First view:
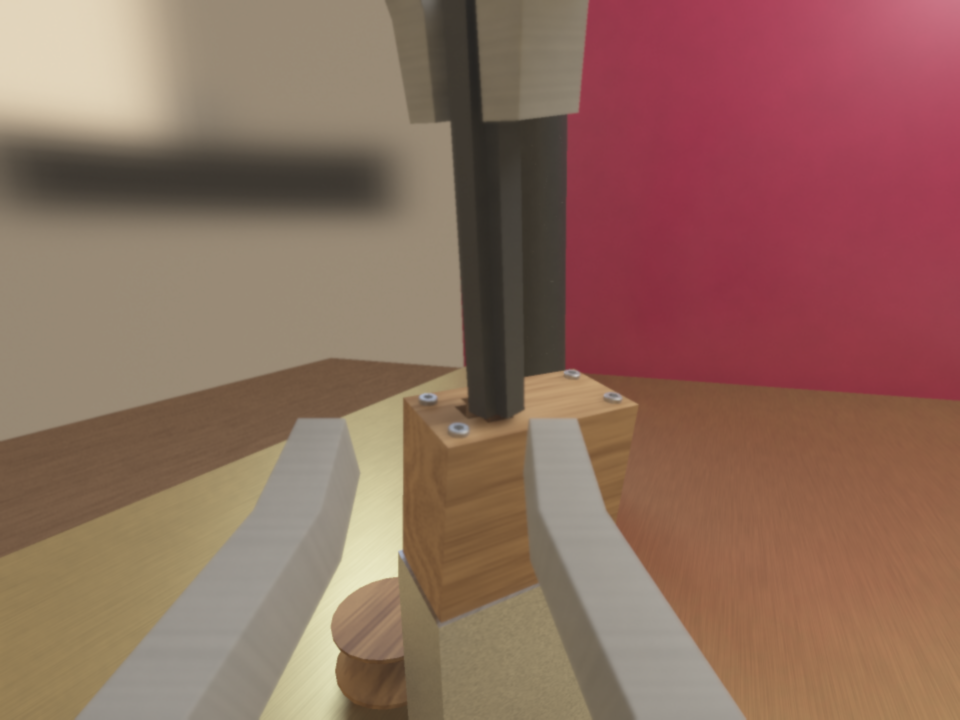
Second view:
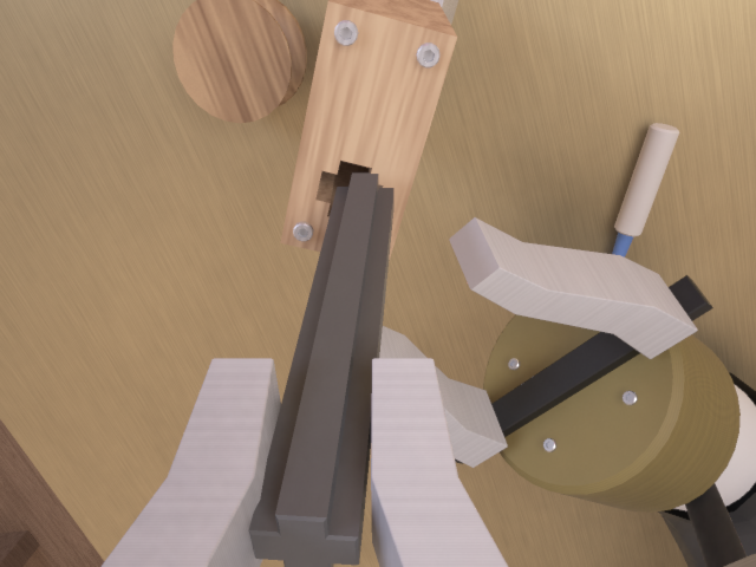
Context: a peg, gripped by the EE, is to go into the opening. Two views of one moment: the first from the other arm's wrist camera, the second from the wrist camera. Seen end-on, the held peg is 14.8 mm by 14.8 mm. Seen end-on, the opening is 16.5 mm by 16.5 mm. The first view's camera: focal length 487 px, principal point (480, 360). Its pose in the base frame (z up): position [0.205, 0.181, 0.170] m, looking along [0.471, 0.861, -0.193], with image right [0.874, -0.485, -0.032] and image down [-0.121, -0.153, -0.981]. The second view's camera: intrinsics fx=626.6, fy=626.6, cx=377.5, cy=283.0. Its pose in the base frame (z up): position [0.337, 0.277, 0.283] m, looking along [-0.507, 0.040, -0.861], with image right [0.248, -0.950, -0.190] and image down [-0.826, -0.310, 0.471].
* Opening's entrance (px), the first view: (486, 407)
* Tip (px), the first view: (496, 407)
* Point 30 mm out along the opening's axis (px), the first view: (493, 306)
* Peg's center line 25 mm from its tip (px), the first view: (493, 321)
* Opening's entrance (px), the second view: (349, 192)
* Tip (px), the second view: (365, 198)
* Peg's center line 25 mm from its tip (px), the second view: (356, 250)
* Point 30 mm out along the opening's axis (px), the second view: (342, 245)
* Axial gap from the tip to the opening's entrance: 2 mm
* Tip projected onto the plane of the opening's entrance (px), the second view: (366, 194)
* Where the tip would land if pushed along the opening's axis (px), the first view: (496, 414)
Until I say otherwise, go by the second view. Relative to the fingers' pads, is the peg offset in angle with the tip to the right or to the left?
Right
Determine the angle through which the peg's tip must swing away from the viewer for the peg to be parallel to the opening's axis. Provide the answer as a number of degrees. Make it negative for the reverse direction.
6
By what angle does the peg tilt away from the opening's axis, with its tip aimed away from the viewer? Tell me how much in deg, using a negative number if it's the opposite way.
-6
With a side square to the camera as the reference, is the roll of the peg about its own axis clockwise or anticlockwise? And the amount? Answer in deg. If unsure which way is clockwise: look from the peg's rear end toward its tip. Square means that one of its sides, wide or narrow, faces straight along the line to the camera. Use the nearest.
10° anticlockwise
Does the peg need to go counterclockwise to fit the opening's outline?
No
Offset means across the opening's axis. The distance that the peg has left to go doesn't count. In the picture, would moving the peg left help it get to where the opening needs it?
Yes
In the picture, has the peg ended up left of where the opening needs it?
No
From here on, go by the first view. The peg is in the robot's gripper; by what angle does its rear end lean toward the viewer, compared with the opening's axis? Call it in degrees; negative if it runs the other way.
1
